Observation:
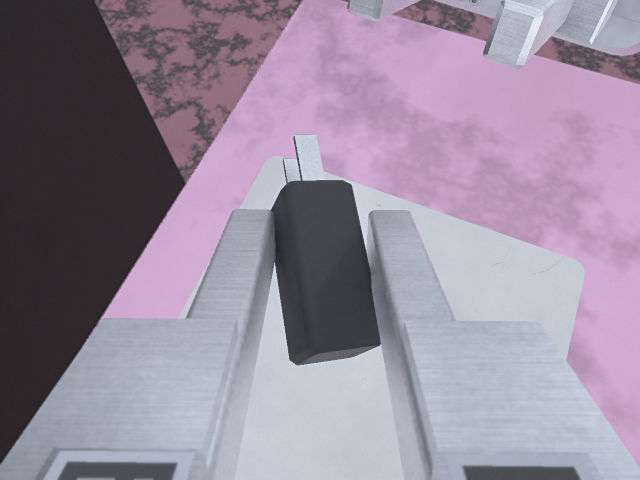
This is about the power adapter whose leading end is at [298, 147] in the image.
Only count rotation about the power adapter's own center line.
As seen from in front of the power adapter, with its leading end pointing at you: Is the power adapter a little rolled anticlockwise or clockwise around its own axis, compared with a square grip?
Anticlockwise

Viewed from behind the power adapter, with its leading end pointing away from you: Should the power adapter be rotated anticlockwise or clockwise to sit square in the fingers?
Anticlockwise

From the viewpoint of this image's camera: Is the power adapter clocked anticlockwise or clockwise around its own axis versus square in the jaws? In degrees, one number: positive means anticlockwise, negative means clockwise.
-17
